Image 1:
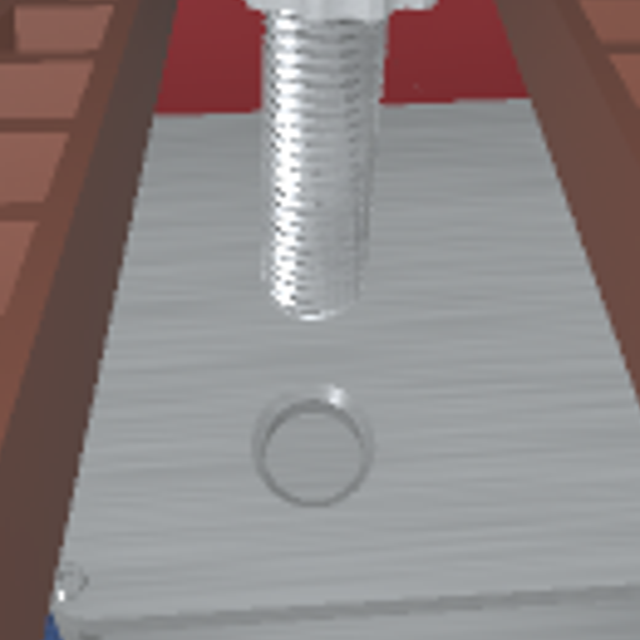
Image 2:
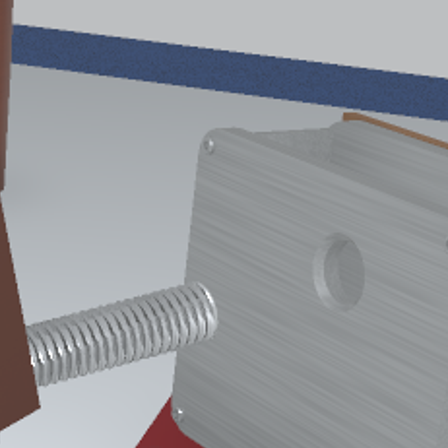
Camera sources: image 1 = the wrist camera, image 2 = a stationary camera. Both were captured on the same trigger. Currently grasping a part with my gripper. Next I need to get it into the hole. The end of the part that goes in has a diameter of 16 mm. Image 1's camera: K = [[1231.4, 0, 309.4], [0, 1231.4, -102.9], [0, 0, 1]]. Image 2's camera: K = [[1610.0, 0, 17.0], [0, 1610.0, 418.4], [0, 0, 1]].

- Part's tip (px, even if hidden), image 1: (312, 278)
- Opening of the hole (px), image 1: (313, 443)
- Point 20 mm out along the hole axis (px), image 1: (313, 388)
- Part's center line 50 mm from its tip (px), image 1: (326, 20)
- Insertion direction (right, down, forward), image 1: [0.00, 0.74, 0.68]
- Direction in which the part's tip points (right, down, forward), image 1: [-0.03, 0.83, 0.55]
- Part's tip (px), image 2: (202, 311)
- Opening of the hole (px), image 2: (338, 272)
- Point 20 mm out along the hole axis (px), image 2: (277, 279)
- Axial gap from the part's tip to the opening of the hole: 42.3 mm
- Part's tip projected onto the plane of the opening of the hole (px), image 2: (334, 295)
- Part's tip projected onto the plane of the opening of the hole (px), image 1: (312, 407)

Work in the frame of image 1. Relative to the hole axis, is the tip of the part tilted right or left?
Left

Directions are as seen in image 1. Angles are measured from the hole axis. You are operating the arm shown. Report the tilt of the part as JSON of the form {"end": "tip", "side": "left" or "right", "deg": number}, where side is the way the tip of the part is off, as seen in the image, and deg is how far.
{"end": "tip", "side": "left", "deg": 2}

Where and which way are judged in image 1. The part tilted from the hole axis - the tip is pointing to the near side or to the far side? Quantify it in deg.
Near side, 9 degrees

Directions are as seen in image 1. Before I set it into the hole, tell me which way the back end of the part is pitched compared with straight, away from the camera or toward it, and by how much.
Away from the camera by 9°

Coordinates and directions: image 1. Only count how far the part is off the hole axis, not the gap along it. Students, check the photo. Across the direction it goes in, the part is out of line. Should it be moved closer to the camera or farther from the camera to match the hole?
Closer

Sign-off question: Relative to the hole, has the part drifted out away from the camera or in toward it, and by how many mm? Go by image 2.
Out away from the camera, 2.5 mm

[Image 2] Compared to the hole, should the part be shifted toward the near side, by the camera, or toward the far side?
Toward the near side, 2.5 mm.
